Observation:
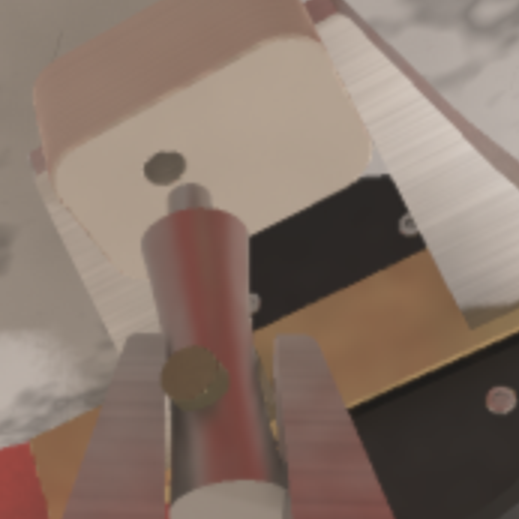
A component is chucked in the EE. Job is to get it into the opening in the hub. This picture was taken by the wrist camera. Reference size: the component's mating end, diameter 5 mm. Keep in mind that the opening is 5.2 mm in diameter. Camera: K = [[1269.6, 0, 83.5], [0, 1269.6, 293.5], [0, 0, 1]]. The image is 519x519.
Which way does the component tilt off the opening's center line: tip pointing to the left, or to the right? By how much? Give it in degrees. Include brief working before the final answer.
Tip at [188, 197]
30 mm back along its center line: [221, 437]
If it were straight, that would be at [257, 409]
The difference has a component of 43.5 px to the left
At about 10.66 px/mm, that's 43.5 / 10.66 = 4.1 mm
Its tail end leans asin(4.1 / 30) = 8° that way, so its tip points to the right
Answer: 8° right
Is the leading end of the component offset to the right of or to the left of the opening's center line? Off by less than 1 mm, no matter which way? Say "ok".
right
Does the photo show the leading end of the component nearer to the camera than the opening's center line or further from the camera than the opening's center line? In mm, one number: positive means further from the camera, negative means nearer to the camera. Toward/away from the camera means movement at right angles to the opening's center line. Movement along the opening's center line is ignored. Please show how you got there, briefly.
Tip at [188, 197], opening at [164, 168]
Gap along the axis ≈ 11.4 mm
Pushed straight in, it lands at [166, 132]
Its miss has a component of 33.5 px nearer to the camera
Scale that way ≈ 6.44 px/mm
Offset = 33.5 / 6.44 = 5.2 mm
Answer: -5.2
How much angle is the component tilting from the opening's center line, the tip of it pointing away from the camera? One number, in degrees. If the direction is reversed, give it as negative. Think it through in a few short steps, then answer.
If it were straight, the component would be seen about 44° from end-on
It's seen about 50° from end-on
Its tail end leans 50 - 44 = 6° further from the camera, so its tip points nearer to the camera
Answer: -6
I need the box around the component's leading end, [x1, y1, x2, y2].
[165, 182, 210, 211]
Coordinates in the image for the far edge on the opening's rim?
[169, 183]
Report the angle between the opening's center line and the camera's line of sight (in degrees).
42
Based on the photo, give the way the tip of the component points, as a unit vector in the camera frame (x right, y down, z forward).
[-0.06, -0.81, 0.59]
